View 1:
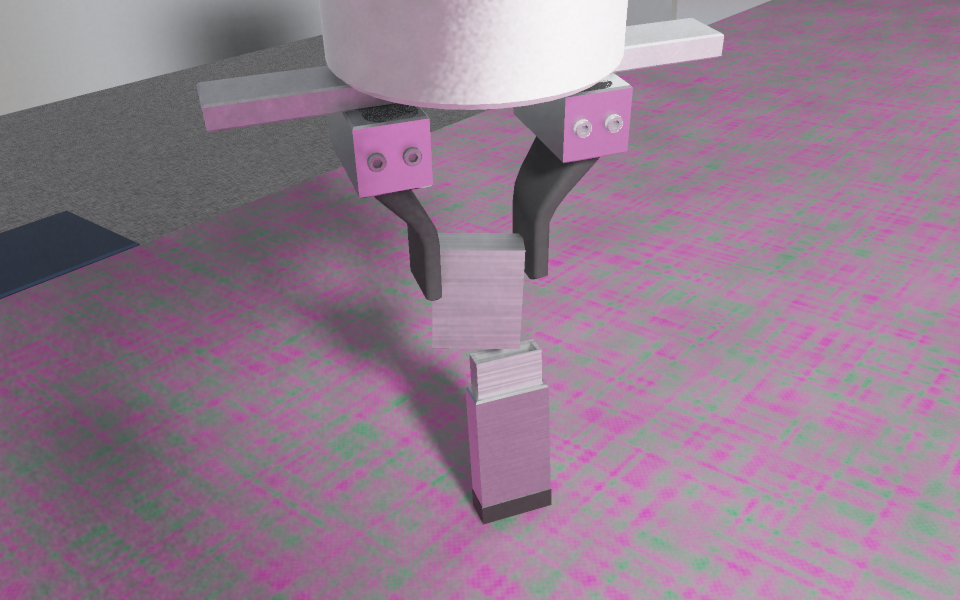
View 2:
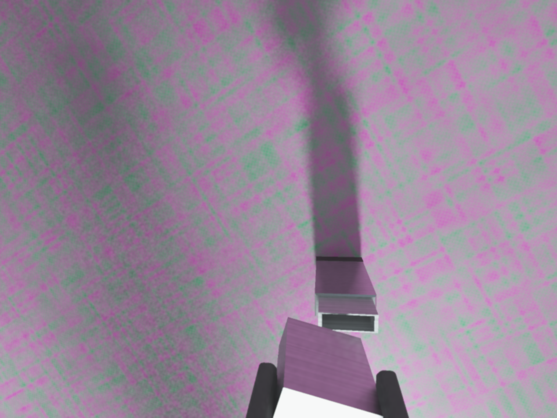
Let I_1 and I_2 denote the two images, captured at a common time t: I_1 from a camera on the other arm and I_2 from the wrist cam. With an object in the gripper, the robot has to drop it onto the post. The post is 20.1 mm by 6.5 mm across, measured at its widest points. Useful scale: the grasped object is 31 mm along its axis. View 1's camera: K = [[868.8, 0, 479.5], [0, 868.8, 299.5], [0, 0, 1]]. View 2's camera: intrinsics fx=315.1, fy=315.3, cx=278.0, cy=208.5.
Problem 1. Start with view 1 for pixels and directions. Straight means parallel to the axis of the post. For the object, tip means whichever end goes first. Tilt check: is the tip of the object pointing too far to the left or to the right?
left

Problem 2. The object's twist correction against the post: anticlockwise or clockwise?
The twist correction is anticlockwise.

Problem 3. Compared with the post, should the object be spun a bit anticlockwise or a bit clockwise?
anticlockwise

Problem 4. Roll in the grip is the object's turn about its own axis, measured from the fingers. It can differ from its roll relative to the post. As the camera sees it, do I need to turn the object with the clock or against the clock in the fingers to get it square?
against

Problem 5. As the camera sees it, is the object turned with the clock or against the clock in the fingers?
with

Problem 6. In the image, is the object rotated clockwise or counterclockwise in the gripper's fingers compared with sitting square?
clockwise

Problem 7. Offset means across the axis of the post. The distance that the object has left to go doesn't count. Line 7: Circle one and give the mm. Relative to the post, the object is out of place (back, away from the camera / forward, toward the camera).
Forward, toward the camera, 5.5 mm

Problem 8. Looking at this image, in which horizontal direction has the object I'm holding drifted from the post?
To the left.
